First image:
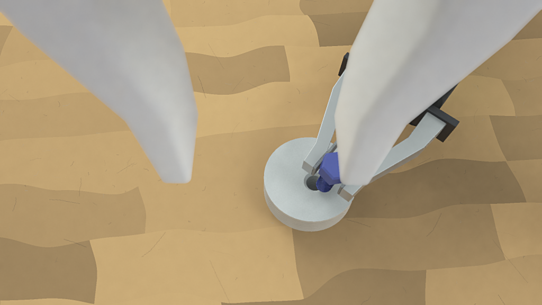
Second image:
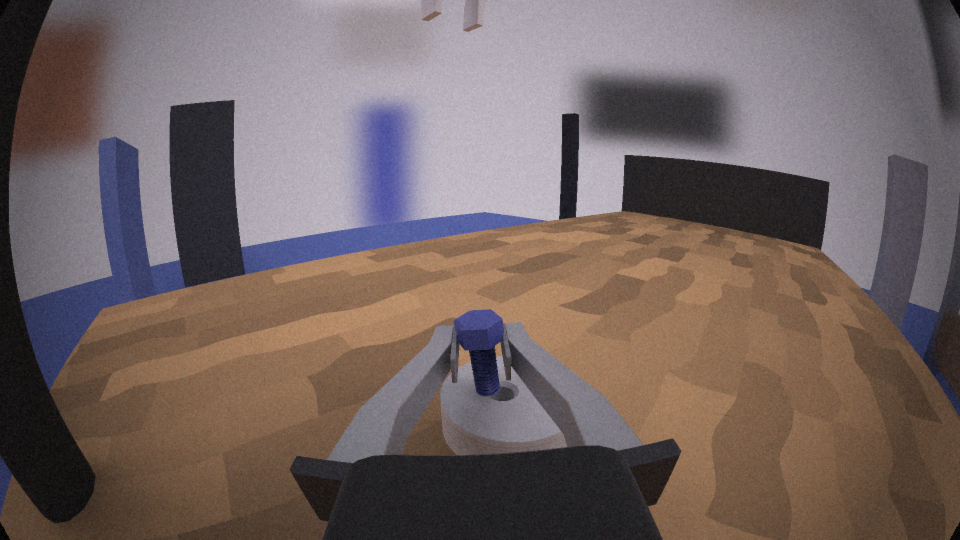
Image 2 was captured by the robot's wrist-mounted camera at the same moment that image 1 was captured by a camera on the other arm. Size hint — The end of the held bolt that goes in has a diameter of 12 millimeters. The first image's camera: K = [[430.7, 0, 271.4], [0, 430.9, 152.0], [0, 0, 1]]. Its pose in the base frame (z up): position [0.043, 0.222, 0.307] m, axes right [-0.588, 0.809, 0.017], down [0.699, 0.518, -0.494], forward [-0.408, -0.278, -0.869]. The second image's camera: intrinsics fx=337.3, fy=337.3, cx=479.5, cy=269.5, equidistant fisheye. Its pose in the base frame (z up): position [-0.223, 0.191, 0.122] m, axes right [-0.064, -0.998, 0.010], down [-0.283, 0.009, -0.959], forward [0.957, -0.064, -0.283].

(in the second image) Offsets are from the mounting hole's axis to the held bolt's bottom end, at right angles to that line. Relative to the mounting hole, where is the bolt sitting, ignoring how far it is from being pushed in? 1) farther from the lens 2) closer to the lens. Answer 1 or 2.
2

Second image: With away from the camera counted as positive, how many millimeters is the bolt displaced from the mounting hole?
-1.8 mm

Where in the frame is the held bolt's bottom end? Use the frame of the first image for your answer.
(323, 185)

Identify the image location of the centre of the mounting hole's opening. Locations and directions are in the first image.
(314, 181)

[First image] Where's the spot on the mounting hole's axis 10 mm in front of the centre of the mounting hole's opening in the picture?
(316, 175)

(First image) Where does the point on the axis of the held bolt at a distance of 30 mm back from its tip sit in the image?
(334, 169)

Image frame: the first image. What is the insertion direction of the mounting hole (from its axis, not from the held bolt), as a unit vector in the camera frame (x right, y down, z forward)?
[-0.02, 0.49, 0.87]

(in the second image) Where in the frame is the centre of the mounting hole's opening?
(502, 390)

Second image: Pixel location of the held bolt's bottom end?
(488, 389)

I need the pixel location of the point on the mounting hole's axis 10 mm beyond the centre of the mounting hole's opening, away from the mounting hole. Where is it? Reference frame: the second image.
(503, 374)

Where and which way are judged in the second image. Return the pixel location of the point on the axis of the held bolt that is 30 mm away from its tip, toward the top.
(479, 335)

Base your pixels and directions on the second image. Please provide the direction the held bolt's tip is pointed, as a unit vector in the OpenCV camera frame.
[0.13, 0.95, 0.28]

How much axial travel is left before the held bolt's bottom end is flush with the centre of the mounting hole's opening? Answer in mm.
1.8 mm

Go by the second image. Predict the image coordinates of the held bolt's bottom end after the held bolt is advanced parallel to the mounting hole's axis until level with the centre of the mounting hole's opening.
(487, 392)

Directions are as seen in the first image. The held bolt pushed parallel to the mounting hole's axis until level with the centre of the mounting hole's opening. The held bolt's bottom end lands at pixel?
(323, 186)

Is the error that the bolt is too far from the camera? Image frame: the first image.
No

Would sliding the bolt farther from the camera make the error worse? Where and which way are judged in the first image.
No

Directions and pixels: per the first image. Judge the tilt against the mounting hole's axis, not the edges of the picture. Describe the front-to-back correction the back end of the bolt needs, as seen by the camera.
Leaning away from the camera
